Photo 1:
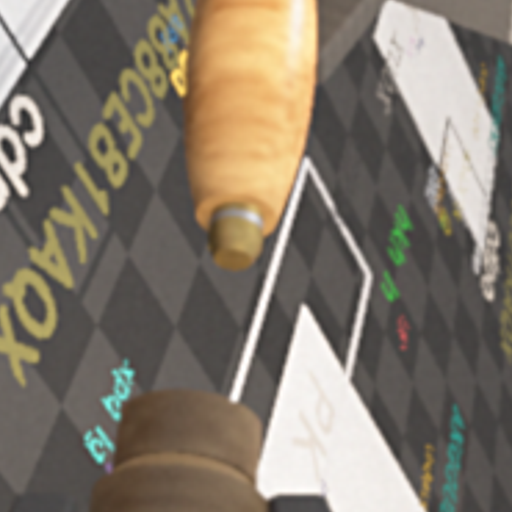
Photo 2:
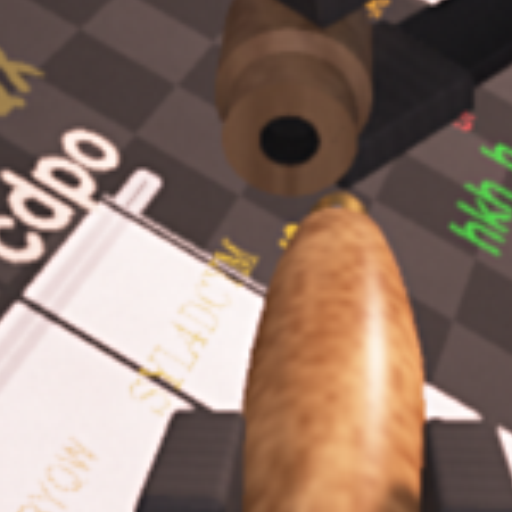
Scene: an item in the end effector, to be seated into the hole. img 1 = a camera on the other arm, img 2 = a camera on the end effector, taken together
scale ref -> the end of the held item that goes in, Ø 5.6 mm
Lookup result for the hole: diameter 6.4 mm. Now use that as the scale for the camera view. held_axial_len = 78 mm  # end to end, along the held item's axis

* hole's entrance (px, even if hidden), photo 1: [190, 424]
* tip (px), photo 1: [233, 259]
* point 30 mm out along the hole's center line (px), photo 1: [216, 182]
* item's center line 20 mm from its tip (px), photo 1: [245, 111]
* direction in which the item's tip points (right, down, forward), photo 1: [-0.10, 0.77, -0.63]
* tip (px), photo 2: [338, 208]
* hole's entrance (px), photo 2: [289, 141]
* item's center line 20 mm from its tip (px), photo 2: [334, 357]
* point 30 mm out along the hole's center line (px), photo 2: [273, 338]
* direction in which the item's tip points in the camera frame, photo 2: [0.03, -0.46, 0.89]
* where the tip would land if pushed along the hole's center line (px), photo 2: [341, 114]
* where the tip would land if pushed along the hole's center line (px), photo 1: [220, 398]
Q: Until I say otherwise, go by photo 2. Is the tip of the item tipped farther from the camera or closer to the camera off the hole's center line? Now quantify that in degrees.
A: 0.3° closer
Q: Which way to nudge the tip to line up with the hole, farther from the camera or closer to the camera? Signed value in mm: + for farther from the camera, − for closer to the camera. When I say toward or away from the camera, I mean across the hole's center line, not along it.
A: 3.6
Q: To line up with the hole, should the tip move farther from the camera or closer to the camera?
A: farther
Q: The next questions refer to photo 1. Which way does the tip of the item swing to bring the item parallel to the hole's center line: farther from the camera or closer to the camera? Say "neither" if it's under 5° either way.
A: neither
